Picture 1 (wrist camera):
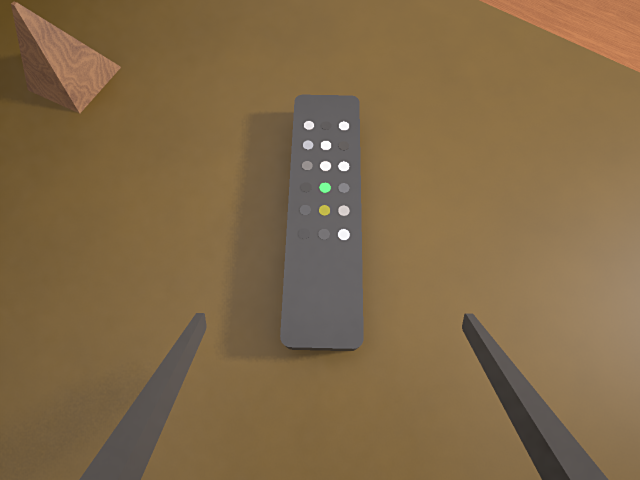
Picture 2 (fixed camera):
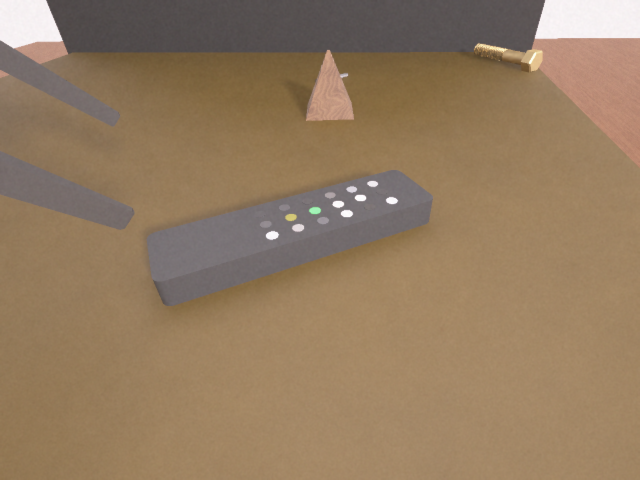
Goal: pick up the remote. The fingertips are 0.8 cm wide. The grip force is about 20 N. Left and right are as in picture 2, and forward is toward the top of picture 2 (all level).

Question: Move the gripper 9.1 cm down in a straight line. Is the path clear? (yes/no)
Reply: no
